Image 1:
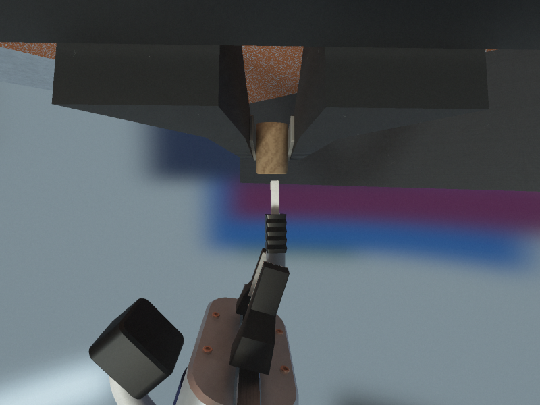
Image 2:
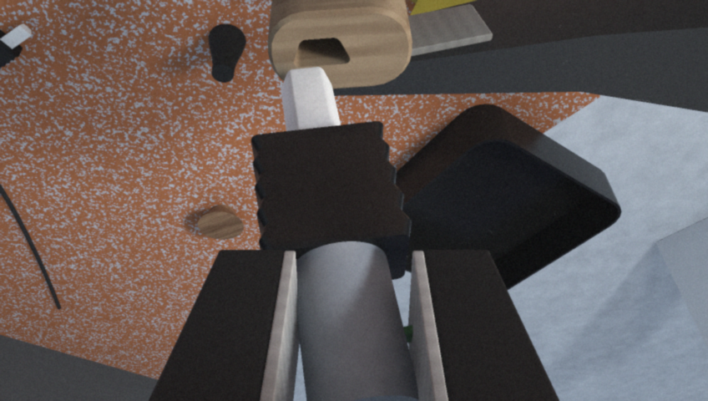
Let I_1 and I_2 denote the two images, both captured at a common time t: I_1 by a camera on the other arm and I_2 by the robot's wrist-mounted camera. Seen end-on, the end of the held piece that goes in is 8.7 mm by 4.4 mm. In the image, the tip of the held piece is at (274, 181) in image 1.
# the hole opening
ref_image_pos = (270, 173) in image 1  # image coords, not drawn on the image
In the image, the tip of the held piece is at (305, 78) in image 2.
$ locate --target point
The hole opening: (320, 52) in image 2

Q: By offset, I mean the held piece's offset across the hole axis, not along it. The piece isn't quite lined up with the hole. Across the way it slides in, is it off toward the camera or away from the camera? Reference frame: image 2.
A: away
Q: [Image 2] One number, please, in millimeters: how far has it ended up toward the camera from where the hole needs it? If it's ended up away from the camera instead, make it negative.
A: -2.5 mm
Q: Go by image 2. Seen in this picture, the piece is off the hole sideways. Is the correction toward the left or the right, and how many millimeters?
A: Toward the right, 2.6 mm
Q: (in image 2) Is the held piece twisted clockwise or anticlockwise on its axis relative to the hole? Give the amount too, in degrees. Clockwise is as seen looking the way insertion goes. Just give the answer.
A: 3° clockwise
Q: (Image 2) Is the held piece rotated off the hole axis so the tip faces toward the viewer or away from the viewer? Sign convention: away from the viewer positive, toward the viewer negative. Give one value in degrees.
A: 0
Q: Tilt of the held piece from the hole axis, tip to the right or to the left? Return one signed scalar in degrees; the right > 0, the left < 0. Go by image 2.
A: -7
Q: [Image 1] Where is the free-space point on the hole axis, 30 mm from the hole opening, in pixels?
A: (270, 228)
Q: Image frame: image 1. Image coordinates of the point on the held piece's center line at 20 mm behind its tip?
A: (275, 217)
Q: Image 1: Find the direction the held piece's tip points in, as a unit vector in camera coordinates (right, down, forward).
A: [-0.01, -1.00, 0.02]
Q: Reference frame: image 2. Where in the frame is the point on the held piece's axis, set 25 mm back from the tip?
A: (325, 188)
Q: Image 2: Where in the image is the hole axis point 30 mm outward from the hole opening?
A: (321, 182)
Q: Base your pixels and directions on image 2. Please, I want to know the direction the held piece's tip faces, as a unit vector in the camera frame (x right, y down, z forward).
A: [-0.17, -0.76, 0.63]
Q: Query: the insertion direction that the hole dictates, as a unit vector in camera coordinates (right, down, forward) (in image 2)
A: [-0.04, -0.76, 0.65]
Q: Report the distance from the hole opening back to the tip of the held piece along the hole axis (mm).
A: 4.0
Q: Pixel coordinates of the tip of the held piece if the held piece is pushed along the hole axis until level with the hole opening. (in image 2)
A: (305, 63)
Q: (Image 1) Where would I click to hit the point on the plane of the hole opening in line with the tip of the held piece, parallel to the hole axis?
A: (274, 173)
